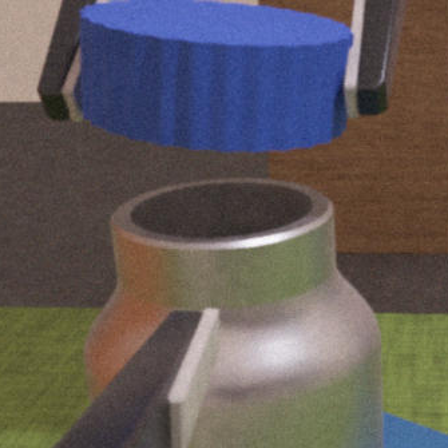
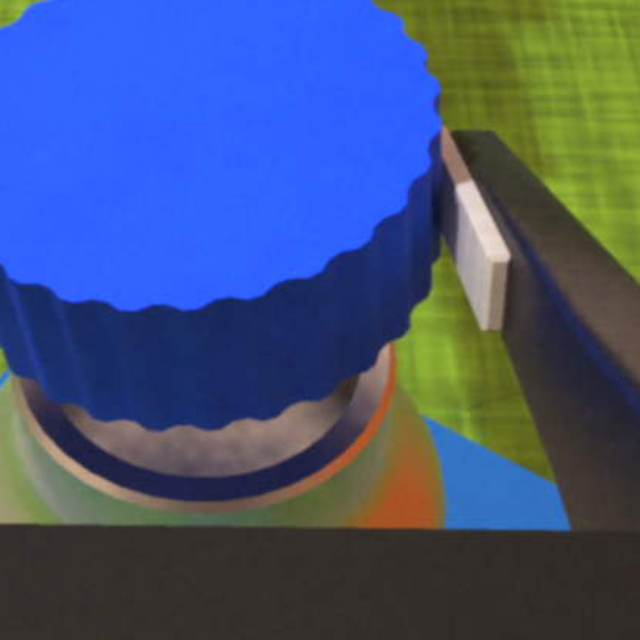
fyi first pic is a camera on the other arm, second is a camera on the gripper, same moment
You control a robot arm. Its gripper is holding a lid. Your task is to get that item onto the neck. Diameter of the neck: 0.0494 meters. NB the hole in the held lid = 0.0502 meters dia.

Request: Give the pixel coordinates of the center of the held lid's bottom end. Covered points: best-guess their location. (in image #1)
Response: (216, 116)

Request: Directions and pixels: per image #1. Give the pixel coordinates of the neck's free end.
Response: (222, 208)

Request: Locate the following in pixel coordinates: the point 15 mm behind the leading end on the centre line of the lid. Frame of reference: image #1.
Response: (218, 45)

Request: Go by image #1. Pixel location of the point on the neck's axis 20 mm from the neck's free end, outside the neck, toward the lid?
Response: (214, 118)

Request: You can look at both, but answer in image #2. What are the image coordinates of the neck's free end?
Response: (203, 344)

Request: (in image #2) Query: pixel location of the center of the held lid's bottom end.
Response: (202, 237)

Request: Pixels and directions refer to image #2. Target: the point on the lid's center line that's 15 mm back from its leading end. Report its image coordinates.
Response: (187, 146)

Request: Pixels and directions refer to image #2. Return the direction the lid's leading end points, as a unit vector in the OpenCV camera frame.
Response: [0.10, 0.69, 0.71]

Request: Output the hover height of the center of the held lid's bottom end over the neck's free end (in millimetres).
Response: 20

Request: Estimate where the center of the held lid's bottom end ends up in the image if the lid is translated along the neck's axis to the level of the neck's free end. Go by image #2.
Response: (201, 345)

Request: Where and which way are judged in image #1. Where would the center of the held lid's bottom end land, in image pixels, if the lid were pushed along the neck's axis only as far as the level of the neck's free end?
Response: (223, 207)

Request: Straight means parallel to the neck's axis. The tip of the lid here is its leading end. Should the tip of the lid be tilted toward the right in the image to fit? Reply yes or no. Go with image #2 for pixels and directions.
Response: no

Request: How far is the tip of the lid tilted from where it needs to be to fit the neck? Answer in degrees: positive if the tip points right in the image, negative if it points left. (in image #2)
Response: +7°
